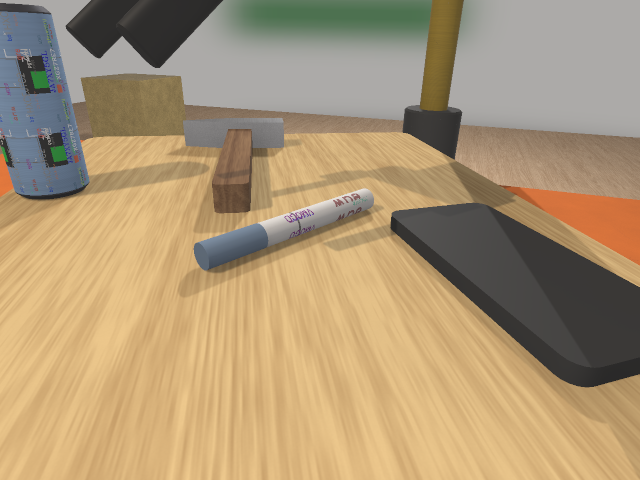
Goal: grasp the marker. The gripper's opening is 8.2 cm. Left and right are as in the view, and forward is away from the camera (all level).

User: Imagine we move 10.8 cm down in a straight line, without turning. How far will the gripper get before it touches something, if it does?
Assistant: About 9.6 cm
